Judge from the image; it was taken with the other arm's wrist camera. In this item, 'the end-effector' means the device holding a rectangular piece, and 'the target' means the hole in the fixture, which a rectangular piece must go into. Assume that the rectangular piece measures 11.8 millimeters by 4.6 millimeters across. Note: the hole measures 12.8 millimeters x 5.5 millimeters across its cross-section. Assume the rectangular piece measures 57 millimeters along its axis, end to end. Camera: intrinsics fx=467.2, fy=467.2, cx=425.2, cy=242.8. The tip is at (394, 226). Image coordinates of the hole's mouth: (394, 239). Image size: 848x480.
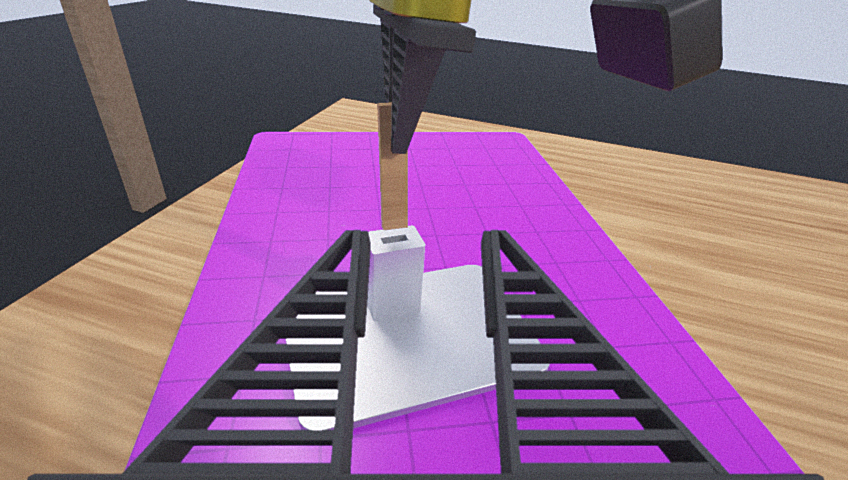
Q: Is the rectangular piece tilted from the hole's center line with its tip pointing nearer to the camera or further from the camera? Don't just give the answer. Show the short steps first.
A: If it were straight, the rectangular piece would be seen about 57° from end-on
It's seen about 62° from end-on
Its tail end leans 62 - 57 = 5° further from the camera, so its tip points nearer to the camera
Final answer: Nearer

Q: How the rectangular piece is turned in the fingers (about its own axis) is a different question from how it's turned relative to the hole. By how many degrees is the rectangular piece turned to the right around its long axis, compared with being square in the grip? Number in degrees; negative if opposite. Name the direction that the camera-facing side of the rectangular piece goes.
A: 5

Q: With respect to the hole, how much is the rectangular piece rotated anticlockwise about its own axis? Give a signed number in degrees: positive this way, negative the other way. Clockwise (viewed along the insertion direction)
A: -4

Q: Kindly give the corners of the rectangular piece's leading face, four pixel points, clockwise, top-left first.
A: (381, 226), (405, 223), (408, 227), (383, 230)

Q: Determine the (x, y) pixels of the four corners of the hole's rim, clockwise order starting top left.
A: (380, 237), (405, 234), (408, 240), (383, 244)

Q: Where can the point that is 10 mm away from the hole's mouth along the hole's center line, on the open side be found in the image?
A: (394, 221)

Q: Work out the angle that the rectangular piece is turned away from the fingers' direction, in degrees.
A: 6

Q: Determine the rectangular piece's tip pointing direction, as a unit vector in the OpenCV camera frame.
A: [-0.01, 0.87, 0.49]

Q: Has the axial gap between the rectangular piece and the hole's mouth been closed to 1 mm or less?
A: No

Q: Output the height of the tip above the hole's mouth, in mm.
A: 7.0

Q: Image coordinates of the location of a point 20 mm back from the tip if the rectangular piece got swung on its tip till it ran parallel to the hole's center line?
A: (395, 189)

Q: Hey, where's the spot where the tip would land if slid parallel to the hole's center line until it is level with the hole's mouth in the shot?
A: (394, 239)

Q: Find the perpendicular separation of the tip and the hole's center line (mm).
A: 0.1
